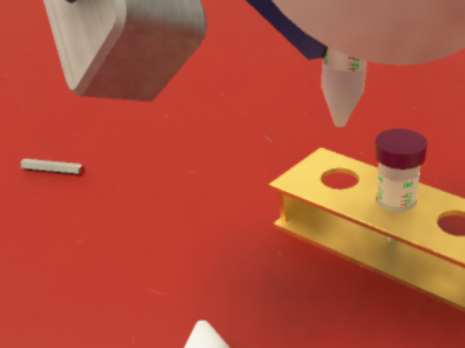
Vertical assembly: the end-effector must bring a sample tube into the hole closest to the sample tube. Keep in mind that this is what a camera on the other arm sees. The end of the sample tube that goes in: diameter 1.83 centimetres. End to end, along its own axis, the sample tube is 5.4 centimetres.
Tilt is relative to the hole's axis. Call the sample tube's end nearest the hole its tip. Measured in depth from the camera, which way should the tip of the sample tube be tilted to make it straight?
Away from the camera

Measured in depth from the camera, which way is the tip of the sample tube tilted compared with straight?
Toward the camera

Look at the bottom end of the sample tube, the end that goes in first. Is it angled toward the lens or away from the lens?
toward

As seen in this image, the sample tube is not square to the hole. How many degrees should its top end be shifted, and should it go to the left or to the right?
4.6 degrees, to the left

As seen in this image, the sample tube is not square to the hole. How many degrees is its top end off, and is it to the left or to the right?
4.6 degrees, to the right
